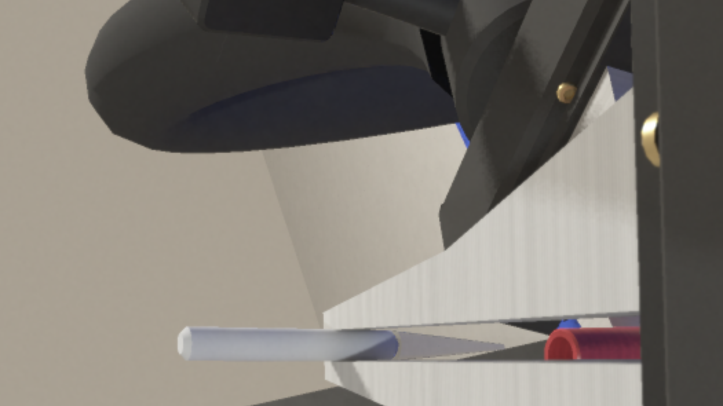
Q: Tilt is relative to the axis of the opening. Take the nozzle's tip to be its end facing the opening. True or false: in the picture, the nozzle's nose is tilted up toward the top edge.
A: False

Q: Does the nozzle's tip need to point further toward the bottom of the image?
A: No

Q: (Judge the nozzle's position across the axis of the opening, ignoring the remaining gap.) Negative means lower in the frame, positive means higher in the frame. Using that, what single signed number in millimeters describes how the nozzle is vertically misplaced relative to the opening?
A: +1.8 mm

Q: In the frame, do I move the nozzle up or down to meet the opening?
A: down

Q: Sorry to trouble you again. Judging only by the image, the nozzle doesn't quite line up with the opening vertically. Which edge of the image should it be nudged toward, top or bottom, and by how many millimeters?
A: Bottom, 1.8 mm
